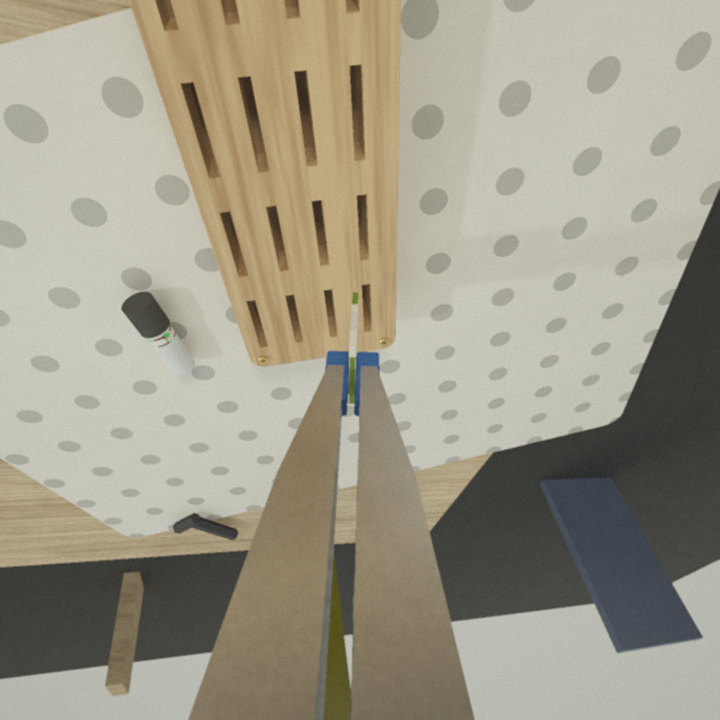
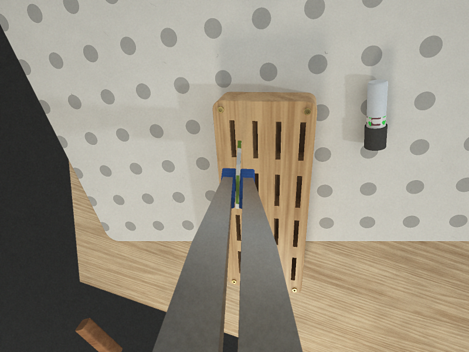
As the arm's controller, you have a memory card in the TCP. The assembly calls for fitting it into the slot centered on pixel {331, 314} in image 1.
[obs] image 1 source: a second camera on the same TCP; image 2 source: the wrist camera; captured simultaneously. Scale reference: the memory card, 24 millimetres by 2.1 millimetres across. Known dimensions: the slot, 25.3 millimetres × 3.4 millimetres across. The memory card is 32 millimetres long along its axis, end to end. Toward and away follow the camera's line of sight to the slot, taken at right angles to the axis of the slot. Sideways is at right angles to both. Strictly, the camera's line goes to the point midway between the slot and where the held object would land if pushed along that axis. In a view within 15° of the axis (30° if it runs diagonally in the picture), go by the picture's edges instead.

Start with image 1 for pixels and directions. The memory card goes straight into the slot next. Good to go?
No. Swing the memory card's tail end 9.1° right and 10.4° away from the camera, pivoting on its leading end. Twist it 4.9° counterclockwise, as seen from its tail end. Move the memory card 8.5 mm left and 5.8 mm away from the camera. Then guide it straight in.
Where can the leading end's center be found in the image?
[354, 320]
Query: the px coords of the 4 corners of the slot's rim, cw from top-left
[323, 290], [332, 289], [337, 336], [329, 337]
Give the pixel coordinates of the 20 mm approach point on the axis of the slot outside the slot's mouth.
[337, 351]
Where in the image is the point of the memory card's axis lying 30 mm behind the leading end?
[352, 373]
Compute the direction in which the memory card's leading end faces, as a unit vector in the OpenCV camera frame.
[0.02, -0.63, 0.78]
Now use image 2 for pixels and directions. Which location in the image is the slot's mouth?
[255, 140]
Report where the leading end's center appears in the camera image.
[239, 157]
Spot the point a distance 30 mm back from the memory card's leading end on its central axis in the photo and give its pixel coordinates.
[237, 190]
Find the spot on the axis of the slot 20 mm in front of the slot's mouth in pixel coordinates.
[249, 153]
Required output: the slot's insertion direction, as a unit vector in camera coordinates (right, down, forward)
[0.20, -0.48, 0.85]
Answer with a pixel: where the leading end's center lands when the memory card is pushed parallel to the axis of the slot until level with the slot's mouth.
[243, 149]
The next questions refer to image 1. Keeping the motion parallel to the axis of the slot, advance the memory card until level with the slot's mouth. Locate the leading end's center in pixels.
[350, 299]
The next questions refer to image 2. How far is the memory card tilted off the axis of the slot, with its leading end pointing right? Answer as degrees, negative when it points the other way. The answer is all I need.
-12.9
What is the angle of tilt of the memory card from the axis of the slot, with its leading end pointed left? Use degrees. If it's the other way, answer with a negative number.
+12.9
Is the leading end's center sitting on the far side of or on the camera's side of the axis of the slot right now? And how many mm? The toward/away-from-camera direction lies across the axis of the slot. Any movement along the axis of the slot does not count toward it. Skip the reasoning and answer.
Far side, 9.1 mm
